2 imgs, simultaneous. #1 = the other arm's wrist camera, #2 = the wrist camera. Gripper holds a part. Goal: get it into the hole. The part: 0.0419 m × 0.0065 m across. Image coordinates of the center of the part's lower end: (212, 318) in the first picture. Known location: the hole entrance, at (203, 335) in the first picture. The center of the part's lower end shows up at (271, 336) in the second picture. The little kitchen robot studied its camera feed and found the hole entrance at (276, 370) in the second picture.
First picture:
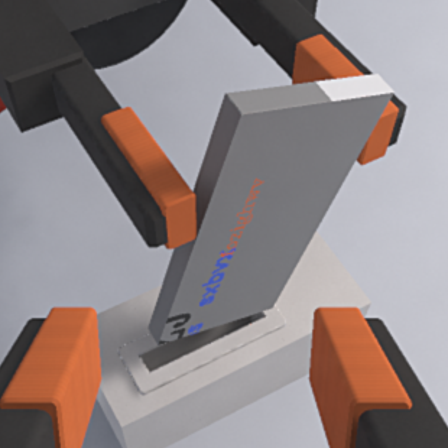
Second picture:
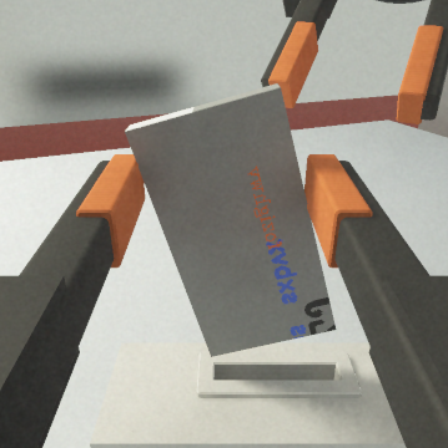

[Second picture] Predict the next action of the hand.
Tilt the part's rear end 16° right and 3° farther from the camera, pivoting on its tip. Shift the part 2 mm right and 2 mm closer to the camera. Then push it straight in.
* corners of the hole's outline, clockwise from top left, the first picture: (139, 354), (253, 300), (264, 316), (149, 371)
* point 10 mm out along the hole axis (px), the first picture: (203, 319)
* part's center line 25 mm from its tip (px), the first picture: (237, 264)
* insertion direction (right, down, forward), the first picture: [-0.02, 0.45, 0.89]
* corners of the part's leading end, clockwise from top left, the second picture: (211, 343), (331, 316), (336, 330), (211, 357)
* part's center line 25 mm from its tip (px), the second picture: (253, 276)
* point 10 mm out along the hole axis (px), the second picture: (277, 348)
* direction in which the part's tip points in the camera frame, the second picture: [0.27, 0.89, 0.36]
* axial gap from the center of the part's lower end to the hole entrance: 13 mm
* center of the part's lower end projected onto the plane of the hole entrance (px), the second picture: (270, 366)
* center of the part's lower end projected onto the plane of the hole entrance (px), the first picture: (211, 337)
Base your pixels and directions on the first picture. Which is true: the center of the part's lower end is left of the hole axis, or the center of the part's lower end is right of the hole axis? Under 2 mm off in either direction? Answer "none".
right
